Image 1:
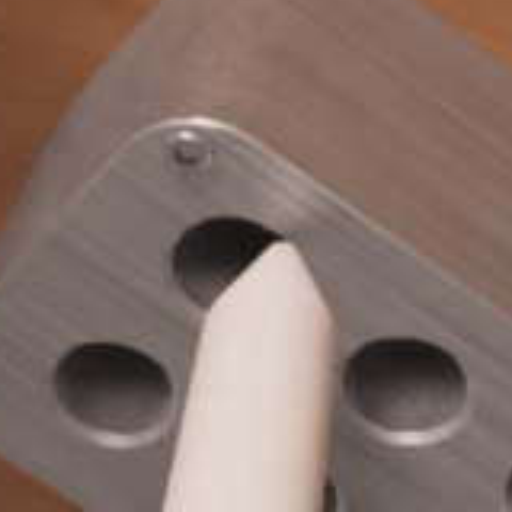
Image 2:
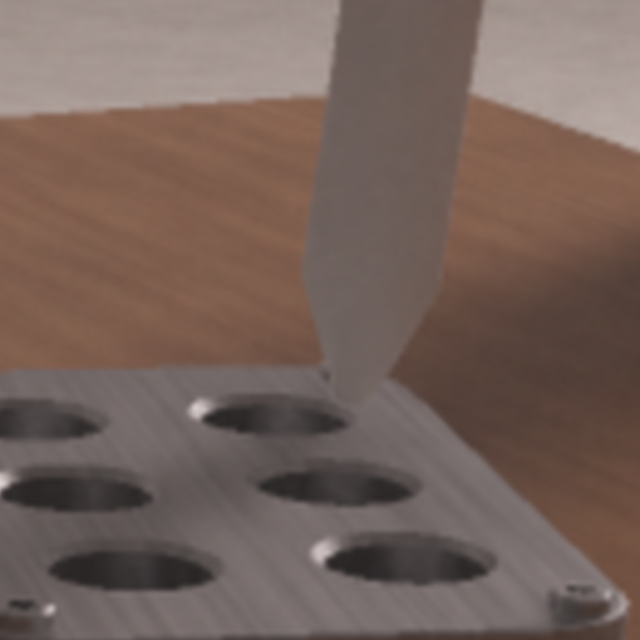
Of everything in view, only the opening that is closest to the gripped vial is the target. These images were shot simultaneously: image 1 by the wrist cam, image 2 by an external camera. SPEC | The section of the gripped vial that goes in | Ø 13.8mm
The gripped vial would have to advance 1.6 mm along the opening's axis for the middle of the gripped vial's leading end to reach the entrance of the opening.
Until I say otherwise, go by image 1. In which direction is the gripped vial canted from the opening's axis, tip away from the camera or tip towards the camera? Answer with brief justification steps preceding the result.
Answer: Tip at [282, 255]
30 mm back along its center line: [248, 478]
If it were straight, that would be at [222, 489]
The difference has a component of 15.6 px towards the camera
At about 7.92 px/mm, that's 15.6 / 7.92 = 2.0 mm
Its back end leans asin(2.0 / 30) = 4° that way, so its tip points away from the camera
Answer: away
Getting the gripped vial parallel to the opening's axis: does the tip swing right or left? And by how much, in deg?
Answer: right, 4 degrees
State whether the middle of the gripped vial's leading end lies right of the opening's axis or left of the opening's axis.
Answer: right
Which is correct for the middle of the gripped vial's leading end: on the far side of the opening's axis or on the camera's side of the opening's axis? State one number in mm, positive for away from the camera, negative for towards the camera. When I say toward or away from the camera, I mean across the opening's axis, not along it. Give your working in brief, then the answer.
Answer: Image 1: tip at [282, 255], opening at [233, 275]
Image 2: tip at [352, 401], opening at [273, 414]
Let g be the gap along the axis, d the offset away from image 1's camera, and s the offset to the right in image 1
s ≈ 4.8 mm
In image 1 it looks -3.4 mm out along the axis: 0.7 g + 0.72 d - 0.01 s = -3.4
In image 2 it looks 1.6 mm out along the axis: 0.97 g - 0.16 d - 0.2 s = 1.6
Solving: g = 1.6 mm, d = -6.2 mm
Answer: -6.2
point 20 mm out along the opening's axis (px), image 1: [190, 419]
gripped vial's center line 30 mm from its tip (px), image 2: [396, 107]
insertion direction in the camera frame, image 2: [-0.03, 0.95, 0.30]
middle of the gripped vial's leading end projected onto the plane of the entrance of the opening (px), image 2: [351, 417]
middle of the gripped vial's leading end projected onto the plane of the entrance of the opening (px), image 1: [285, 244]
